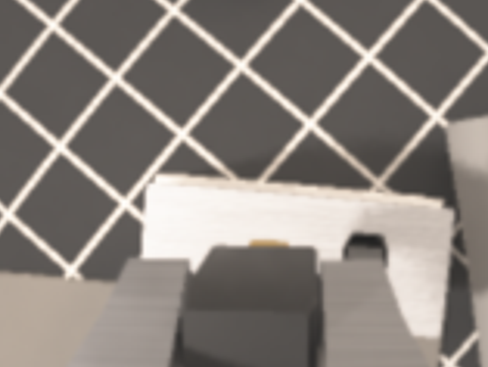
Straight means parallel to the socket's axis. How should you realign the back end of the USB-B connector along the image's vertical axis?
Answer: Tilt it up
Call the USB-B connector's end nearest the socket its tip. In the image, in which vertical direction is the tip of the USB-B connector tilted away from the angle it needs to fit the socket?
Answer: Up
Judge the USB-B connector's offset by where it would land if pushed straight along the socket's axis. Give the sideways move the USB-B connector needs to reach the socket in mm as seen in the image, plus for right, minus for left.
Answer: +17.0 mm
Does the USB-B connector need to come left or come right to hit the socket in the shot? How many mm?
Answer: Right, 17.0 mm
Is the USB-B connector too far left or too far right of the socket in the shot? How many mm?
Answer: Left, 17.0 mm
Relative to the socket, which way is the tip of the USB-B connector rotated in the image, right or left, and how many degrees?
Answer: Right, 2.3 degrees
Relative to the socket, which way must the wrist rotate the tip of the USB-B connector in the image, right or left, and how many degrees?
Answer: Left, 2.3 degrees
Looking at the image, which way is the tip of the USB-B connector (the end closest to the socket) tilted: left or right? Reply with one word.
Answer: right
